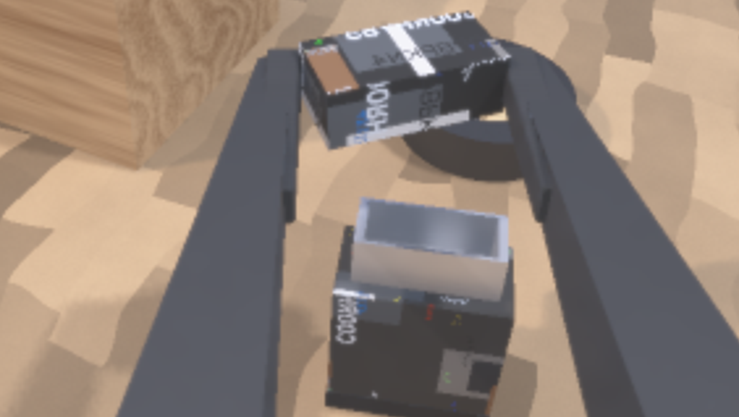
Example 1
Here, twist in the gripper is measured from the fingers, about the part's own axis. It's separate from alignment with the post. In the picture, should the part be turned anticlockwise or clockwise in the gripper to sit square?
clockwise
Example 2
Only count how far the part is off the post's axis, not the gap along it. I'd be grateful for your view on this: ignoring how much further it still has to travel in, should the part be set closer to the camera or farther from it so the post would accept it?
closer
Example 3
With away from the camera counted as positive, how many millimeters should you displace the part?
-9 mm
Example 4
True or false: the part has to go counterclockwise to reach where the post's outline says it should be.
False.
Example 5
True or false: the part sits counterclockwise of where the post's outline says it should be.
True.
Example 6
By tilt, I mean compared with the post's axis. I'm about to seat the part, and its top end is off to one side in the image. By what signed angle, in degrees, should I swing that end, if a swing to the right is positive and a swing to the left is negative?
3°
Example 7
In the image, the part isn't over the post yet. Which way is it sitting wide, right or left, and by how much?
Left, 10 mm
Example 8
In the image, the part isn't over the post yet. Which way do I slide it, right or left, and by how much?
Right, 10 mm
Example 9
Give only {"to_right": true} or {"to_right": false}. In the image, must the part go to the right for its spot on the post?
{"to_right": true}
